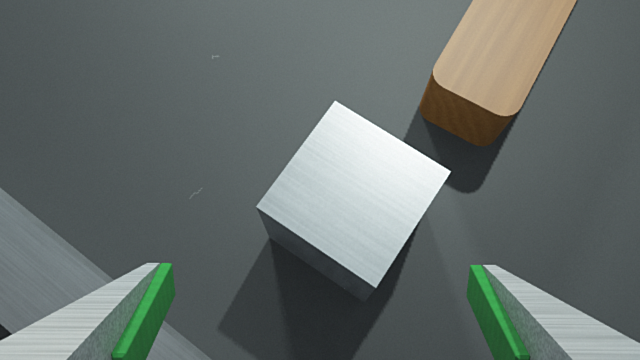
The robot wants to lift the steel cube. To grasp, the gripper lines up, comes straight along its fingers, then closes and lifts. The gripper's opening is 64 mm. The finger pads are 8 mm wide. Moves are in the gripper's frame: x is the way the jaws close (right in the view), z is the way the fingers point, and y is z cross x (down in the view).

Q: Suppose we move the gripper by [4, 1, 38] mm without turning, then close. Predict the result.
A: It's held firmly, and lifts cleanly.
